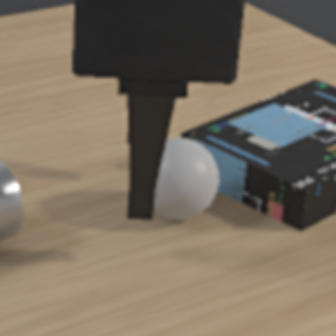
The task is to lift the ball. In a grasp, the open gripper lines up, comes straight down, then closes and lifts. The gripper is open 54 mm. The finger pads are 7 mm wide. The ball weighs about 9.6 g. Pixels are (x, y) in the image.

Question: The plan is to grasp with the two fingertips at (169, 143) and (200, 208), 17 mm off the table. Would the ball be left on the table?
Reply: No.
